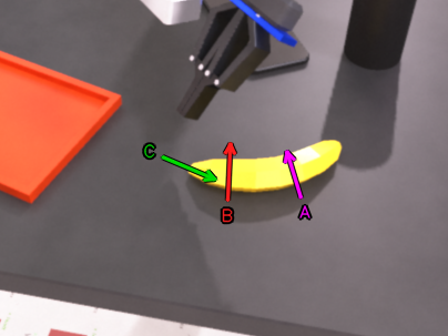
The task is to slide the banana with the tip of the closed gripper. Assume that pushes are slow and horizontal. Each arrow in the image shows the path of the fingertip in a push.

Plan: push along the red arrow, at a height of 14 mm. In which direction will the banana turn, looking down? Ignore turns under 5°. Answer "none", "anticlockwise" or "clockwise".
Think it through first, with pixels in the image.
The push goes from [227, 199] to [230, 144].
In the image, it goes mostly up.
The center of mass is at [273, 168].
The push's line passes left of the center of mass.
Pushing up, left of the center of mass, turns it clockwise.
Answer: clockwise
